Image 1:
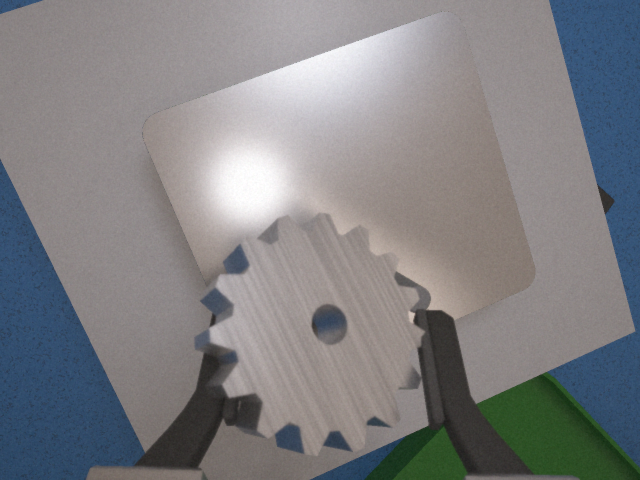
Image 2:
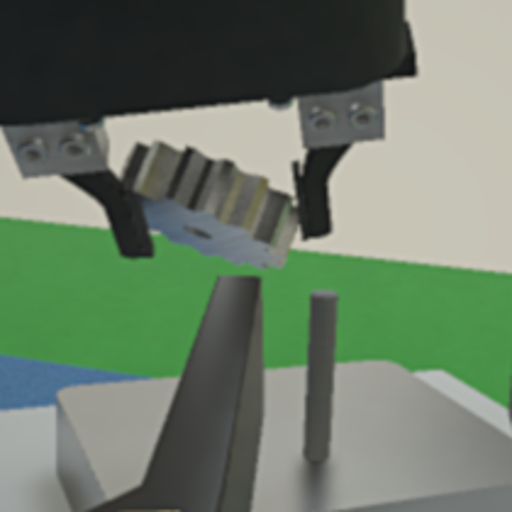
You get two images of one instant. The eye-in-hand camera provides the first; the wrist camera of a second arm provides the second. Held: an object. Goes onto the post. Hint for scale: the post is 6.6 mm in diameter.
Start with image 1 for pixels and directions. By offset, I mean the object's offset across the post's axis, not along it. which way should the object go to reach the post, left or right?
right

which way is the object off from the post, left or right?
left

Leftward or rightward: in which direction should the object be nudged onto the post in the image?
Rightward

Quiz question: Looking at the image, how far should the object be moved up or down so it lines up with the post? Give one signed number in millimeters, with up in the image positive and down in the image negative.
+2.0 mm

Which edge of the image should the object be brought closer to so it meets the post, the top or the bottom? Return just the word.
top

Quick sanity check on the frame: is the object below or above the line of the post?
Below

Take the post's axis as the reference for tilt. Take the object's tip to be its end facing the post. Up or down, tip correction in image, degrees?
Up 23.7°

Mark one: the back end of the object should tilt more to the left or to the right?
left

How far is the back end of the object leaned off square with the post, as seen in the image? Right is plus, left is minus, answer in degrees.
17.7°

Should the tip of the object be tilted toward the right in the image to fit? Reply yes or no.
yes
